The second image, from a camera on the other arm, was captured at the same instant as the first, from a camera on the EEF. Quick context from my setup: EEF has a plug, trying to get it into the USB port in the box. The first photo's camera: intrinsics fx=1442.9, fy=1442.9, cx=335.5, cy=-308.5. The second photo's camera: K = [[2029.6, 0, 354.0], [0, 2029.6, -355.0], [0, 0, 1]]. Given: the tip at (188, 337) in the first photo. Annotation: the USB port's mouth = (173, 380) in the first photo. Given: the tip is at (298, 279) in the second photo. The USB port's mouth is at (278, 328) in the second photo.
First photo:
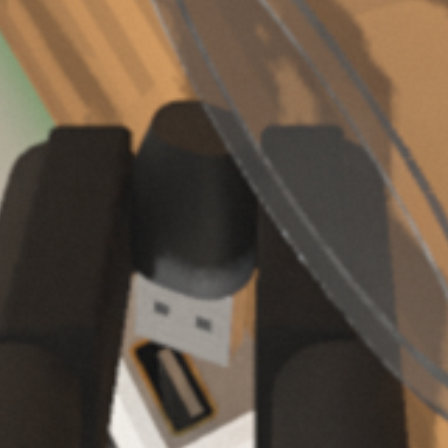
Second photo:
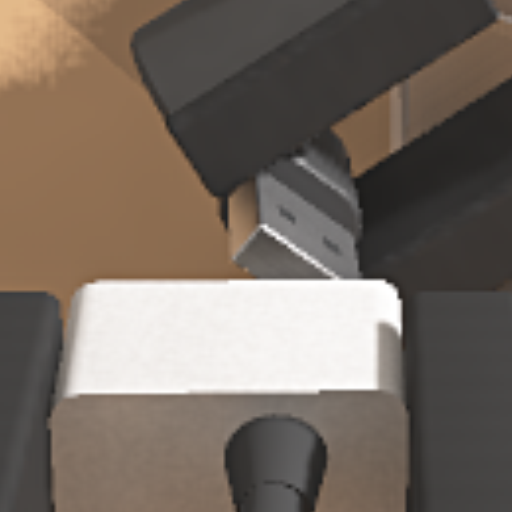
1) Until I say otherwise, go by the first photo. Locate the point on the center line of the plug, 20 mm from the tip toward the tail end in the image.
(195, 207)

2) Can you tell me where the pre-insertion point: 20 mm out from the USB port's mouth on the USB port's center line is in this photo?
(164, 274)

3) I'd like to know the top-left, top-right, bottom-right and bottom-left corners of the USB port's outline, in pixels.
(131, 349), (170, 330), (215, 413), (175, 434)

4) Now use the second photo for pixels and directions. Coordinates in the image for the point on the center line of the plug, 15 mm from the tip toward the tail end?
(288, 202)

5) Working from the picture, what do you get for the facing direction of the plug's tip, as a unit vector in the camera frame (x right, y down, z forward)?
[0.09, 0.19, -0.98]

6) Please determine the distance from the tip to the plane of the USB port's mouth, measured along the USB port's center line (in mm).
9

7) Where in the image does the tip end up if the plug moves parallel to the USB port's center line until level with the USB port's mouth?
(297, 345)

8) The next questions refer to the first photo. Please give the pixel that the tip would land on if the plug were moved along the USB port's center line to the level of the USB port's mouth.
(191, 384)

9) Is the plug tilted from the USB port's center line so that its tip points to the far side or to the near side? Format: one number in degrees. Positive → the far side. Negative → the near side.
-6

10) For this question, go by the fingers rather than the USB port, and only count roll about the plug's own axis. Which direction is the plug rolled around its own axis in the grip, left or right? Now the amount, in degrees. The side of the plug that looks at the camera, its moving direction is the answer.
21° left

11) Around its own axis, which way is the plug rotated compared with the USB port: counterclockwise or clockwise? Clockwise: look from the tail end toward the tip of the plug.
counterclockwise

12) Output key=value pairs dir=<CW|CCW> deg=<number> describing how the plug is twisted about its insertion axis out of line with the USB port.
dir=CCW deg=39

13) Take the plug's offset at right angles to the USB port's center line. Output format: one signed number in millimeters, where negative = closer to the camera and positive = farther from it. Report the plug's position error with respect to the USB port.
-1

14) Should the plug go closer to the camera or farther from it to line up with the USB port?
Farther

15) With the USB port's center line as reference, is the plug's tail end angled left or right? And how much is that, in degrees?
5° right

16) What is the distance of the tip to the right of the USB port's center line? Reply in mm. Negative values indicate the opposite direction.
2

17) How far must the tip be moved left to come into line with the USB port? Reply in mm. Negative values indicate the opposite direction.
2

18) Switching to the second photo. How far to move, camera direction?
2 mm toward the camera.

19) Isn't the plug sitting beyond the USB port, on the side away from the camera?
Yes
